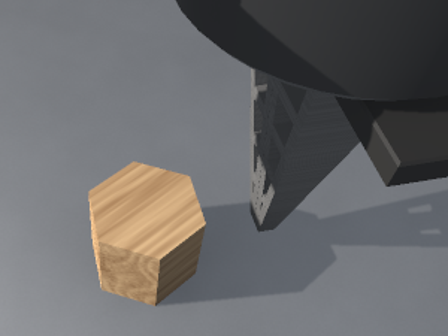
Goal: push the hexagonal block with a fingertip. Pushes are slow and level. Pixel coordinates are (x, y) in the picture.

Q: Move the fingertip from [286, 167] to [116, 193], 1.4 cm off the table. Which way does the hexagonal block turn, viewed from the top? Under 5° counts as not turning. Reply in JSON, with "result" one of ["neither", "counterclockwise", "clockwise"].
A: {"result": "counterclockwise"}
